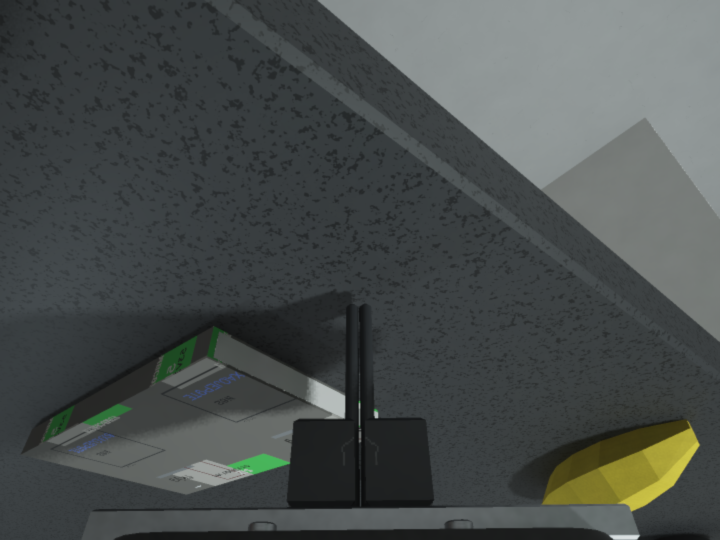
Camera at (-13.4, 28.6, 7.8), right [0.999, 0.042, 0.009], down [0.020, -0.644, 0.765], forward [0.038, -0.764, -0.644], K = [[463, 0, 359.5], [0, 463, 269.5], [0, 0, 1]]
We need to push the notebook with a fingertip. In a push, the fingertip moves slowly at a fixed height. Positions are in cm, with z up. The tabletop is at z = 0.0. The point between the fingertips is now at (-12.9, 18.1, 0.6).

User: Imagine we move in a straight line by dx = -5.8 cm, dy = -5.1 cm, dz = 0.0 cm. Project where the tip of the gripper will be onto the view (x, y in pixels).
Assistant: (187, 393)

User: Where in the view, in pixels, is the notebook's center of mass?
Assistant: (196, 432)

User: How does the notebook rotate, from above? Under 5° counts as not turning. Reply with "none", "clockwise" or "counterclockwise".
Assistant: counterclockwise
